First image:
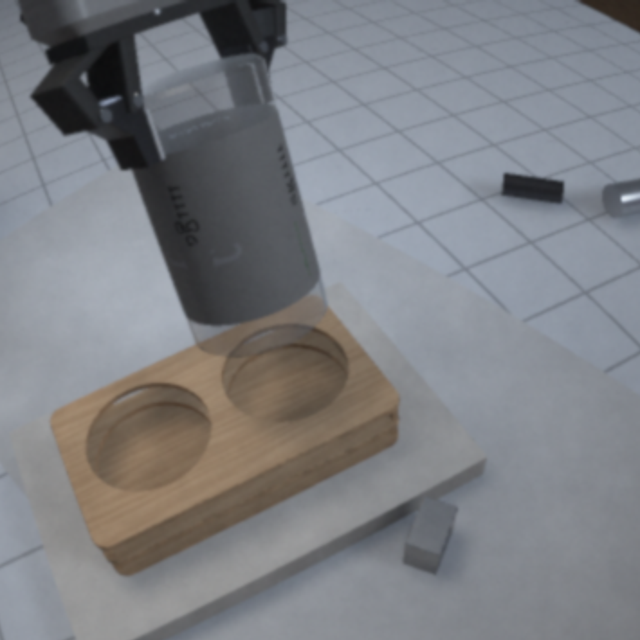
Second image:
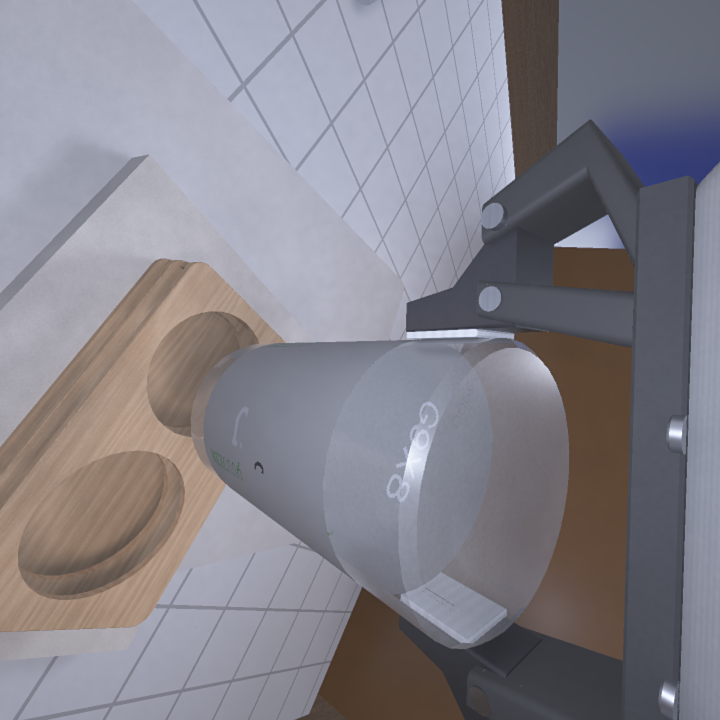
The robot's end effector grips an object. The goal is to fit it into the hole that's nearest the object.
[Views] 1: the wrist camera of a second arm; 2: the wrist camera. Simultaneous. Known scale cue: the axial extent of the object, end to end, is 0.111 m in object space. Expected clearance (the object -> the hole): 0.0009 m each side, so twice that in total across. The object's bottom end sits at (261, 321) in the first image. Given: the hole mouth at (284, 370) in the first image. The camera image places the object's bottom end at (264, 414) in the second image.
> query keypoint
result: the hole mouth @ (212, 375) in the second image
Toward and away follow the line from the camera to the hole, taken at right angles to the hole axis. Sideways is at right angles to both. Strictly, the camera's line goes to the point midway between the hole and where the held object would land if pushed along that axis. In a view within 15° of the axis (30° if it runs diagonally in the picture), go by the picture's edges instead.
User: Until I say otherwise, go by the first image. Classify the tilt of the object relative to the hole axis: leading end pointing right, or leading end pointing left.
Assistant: Right

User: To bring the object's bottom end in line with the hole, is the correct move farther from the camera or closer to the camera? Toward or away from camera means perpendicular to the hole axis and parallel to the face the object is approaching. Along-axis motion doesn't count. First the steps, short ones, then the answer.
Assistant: The first image: leading end at (261, 321), hole at (284, 370)
The second image: leading end at (264, 414), hole at (212, 375)
Let g be the gap along the axis, d the offset away from the first image's camera, and s the offset to the right in the first image
s ≈ -6.6 mm
In the first image it looks 23.0 mm out along the axis: 0.65 g + 0.76 d + 0.01 s = 23.0
In the second image it looks 25.5 mm out along the axis: 0.6 g - 0.69 d + 0.4 s = 25.5
Solving: g = 41.2 mm, d = -4.9 mm
Answer: Farther

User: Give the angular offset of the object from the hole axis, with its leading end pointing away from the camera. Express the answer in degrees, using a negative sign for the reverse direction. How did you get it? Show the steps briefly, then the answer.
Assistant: Leading end at (261, 321)
50 mm back along its center line: (228, 217)
If it were straight, that would be at (244, 233)
The difference has a component of 23.3 px farther from the camera
At about 1.5 px/mm, that's 23.3 / 1.5 = 15.5 mm
Its back end leans asin(15.5 / 50) = 18° that way, so its leading end points closer to the camera
Answer: -18
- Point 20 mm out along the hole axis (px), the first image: (280, 342)
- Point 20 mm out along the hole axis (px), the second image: (238, 384)
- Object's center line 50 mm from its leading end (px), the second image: (332, 435)
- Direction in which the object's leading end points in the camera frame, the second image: [-0.64, -0.02, 0.77]
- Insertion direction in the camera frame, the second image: [-0.81, -0.20, 0.55]
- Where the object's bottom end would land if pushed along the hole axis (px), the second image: (207, 391)
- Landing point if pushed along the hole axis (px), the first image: (272, 379)

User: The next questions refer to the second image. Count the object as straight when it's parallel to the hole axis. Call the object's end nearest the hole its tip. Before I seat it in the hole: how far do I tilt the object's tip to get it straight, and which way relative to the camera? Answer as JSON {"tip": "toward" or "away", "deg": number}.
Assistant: {"tip": "toward", "deg": 19}

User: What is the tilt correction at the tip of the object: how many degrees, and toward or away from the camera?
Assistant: 19° toward the camera
